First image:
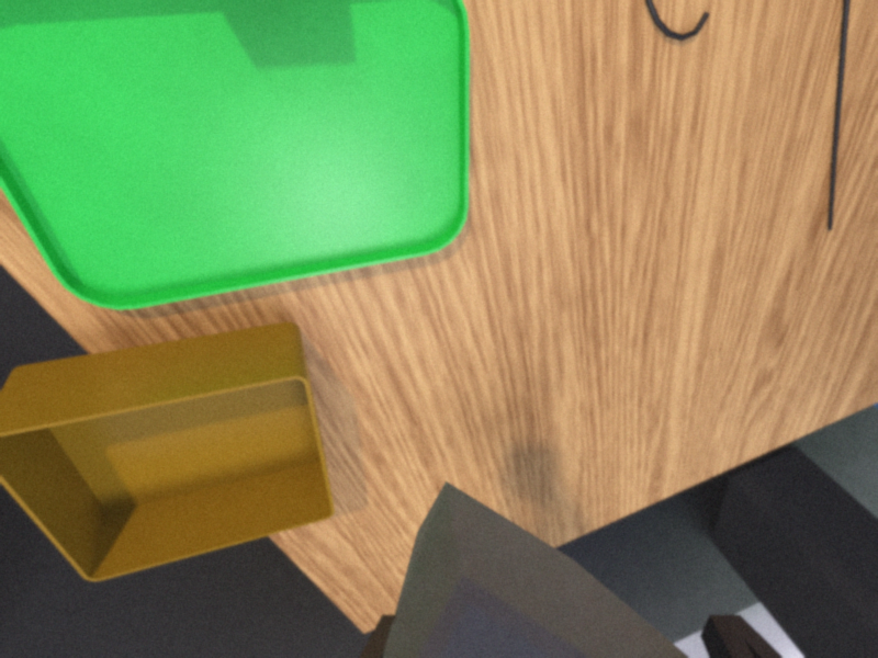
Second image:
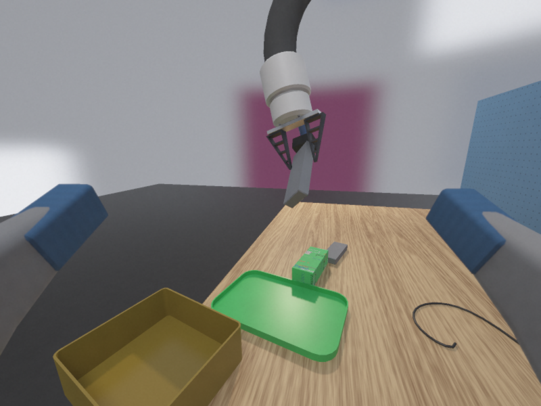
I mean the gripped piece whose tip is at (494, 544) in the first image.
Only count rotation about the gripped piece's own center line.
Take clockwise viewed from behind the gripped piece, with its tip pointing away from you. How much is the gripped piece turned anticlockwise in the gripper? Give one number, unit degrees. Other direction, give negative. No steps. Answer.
-30.7
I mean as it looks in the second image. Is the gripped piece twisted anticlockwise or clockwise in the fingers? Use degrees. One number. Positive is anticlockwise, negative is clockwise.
30.7
